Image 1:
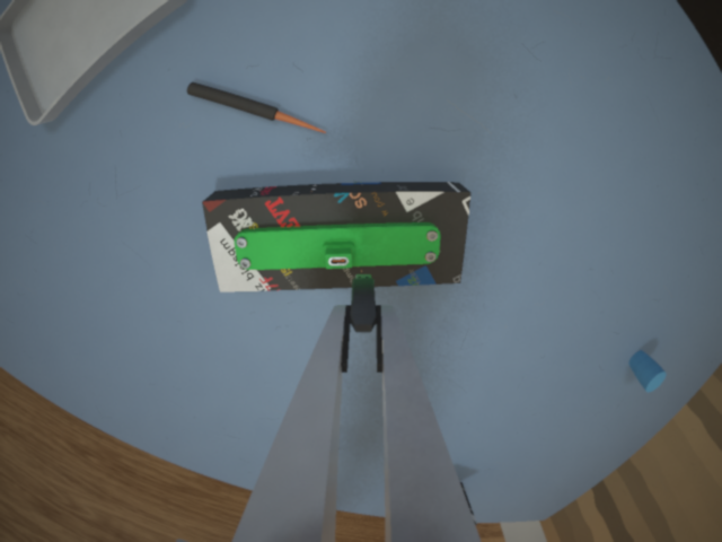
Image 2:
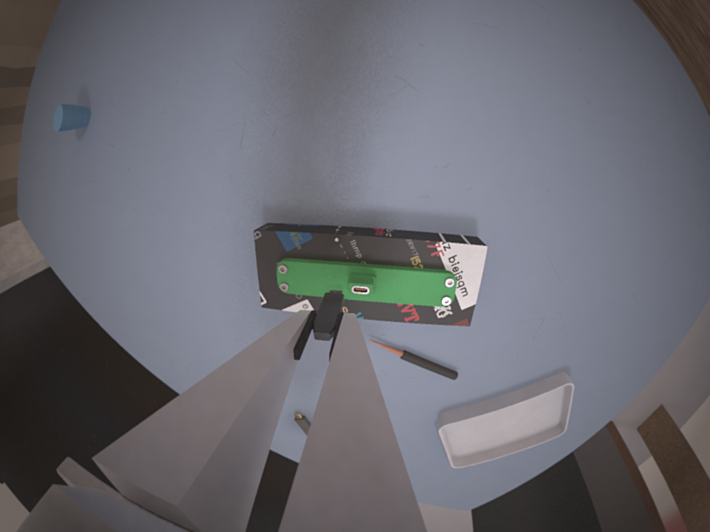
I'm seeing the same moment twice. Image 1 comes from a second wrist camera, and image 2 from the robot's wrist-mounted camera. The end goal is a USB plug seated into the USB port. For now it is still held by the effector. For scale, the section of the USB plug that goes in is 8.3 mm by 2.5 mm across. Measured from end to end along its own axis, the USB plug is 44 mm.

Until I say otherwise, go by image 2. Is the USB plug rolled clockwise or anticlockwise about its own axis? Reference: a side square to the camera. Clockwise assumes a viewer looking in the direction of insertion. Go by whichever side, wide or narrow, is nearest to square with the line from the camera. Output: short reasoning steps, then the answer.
Across its tip, its midline runs from (328, 291) to (343, 292)
Square to the camera, that would run from (329, 289) to (342, 294)
So it's rolled about 15° anticlockwise
Answer: anticlockwise
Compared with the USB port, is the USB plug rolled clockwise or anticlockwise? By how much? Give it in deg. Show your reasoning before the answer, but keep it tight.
Across its tip, its midline runs from (328, 291) to (343, 292)
Matched to the USB port, that would run from (328, 291) to (343, 292)
So it's rolled about 0°
Answer: 0°
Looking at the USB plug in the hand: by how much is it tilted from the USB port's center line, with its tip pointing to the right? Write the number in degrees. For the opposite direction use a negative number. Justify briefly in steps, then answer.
Tip at (336, 291)
30 mm back along its center line: (327, 319)
If it were straight, that would be at (324, 319)
The difference has a component of 3.1 px to the right
At about 2.11 px/mm, that's 3.1 / 2.11 = 1.5 mm
Its tail end leans asin(1.5 / 30) = 3° that way, so its tip points to the left
Answer: -3
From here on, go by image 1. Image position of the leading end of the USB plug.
(363, 276)
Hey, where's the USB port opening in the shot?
(338, 261)
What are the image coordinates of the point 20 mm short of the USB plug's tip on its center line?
(363, 297)
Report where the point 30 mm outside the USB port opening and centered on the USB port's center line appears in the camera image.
(337, 290)
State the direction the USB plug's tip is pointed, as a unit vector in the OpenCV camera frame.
[-0.02, -0.46, 0.89]
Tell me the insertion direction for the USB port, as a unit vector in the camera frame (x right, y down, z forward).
[-0.07, -0.46, 0.89]
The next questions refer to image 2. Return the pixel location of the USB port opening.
(360, 290)
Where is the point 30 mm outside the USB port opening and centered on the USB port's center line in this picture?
(353, 315)
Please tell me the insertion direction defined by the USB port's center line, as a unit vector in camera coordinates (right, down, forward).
[0.13, -0.36, 0.92]
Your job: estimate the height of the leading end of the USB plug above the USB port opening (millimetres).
11.6
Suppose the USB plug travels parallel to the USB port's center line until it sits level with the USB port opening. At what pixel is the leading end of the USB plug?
(339, 283)
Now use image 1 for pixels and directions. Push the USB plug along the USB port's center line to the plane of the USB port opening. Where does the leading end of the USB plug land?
(362, 265)
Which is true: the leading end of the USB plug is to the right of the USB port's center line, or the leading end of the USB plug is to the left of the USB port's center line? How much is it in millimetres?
12.7 mm right
